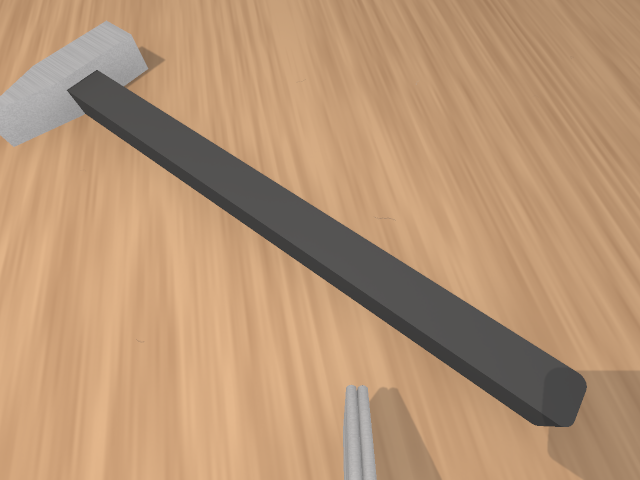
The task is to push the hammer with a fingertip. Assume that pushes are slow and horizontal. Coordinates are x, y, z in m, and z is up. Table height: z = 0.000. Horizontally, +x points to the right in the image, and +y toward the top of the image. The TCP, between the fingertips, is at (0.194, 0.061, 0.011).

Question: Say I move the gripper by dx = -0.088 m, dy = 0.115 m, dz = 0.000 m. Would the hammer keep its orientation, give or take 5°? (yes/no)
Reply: no

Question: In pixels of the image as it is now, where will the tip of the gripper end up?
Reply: (157, 137)

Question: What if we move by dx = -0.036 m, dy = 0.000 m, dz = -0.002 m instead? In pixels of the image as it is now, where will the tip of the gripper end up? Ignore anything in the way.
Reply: (245, 409)

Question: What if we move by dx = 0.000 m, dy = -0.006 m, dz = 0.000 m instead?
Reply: (355, 429)

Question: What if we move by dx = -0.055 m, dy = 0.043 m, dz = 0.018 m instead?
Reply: (188, 264)

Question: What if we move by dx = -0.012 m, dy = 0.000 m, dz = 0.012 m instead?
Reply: (317, 408)
